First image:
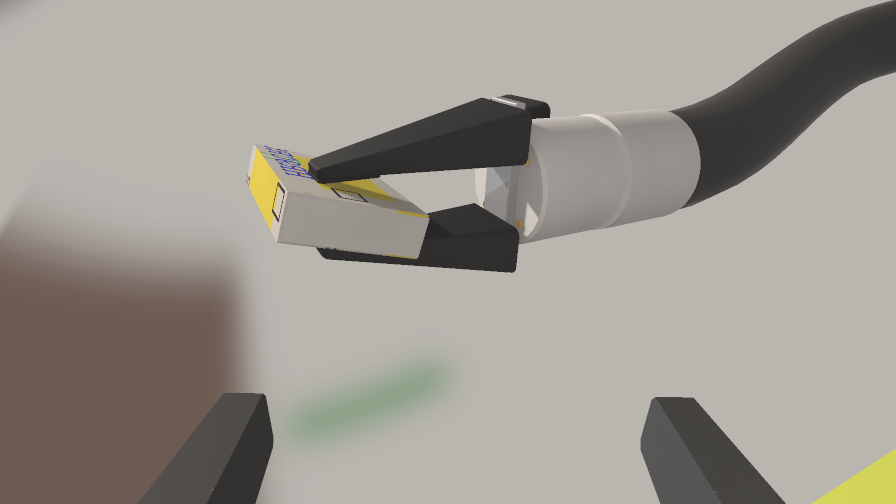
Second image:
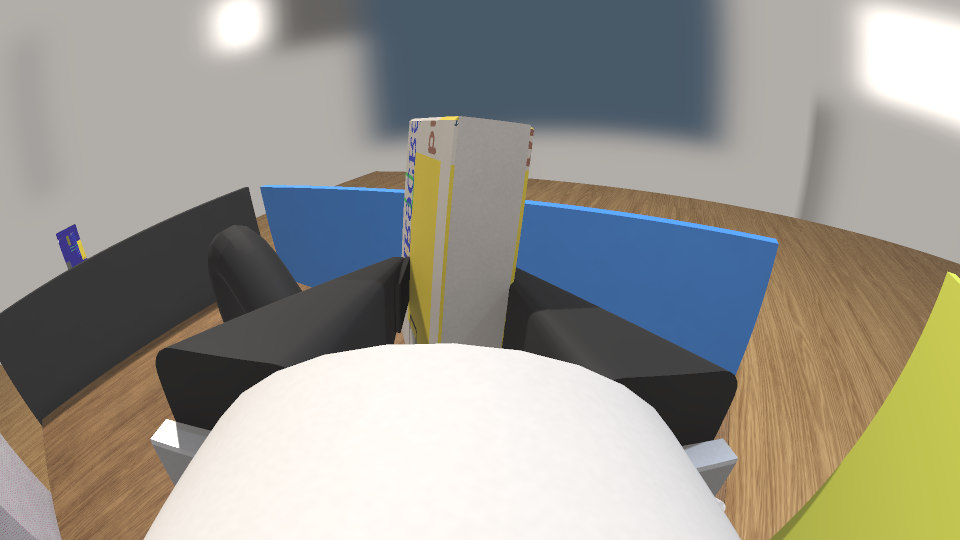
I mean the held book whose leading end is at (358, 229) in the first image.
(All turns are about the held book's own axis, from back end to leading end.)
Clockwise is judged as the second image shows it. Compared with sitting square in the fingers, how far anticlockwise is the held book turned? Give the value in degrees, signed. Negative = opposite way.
17
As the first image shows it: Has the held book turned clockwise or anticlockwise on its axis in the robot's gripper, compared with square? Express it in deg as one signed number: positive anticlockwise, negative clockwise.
-17
